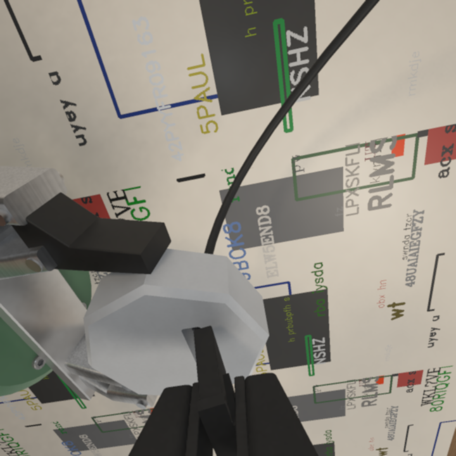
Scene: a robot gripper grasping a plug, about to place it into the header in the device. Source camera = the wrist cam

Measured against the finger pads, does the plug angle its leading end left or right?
left
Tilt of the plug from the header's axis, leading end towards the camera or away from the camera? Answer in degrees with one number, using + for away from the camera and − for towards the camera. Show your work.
If it were straight, the plug would be seen about 57° from end-on
It's seen about 48° from end-on
Its tail end leans 57 - 48 = 9° towards the camera, so its leading end points away from the camera
=> 9
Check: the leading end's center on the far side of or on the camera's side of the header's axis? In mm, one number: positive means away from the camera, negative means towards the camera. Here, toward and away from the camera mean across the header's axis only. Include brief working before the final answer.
Leading end at (210, 351), header at (198, 347)
Gap along the axis ≈ 4.8 mm
Pushed straight in, it lands at (210, 334)
Its miss has a component of 12.9 px towards the camera
Scale that way ≈ 2.25 px/mm
Offset = 12.9 / 2.25 = 5.7 mm
=> -5.7
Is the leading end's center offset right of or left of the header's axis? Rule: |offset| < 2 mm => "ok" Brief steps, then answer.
Leading end at (210, 351), header at (198, 347)
Gap along the axis ≈ 4.8 mm
Pushed straight in, it lands at (210, 334)
Its miss has a component of 11.3 px right
Scale that way ≈ 3.7 px/mm
Offset = 11.3 / 3.7 = 3.1 mm
=> right
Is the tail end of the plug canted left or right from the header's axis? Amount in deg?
right, 7 degrees
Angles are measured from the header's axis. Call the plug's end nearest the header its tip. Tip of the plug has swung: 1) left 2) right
1
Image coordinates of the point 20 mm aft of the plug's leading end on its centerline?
(222, 433)
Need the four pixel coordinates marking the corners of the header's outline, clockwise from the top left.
(180, 329), (200, 326), (214, 363), (197, 366)
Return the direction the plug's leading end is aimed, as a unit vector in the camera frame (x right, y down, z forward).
[-0.17, -0.42, 0.89]
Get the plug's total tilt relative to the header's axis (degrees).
12 degrees
